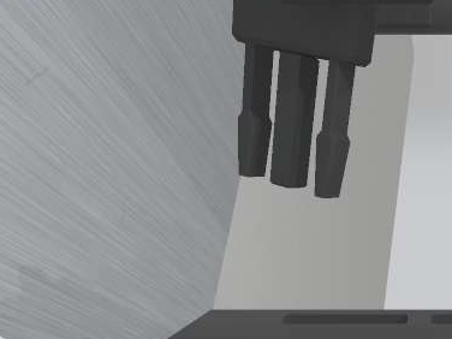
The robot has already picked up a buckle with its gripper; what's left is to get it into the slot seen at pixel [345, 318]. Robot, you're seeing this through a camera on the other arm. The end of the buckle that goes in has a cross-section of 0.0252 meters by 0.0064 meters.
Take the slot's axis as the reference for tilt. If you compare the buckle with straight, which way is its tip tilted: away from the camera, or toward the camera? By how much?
Away from the camera, 6 degrees
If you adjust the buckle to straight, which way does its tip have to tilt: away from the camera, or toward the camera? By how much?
Toward the camera, 6 degrees
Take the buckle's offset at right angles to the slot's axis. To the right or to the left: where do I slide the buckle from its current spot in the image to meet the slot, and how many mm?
To the right, 10 mm
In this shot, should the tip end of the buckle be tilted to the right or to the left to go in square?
It should be tilted to the right.
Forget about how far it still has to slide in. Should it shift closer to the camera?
Yes
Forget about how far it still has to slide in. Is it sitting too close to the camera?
No
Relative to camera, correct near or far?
Near
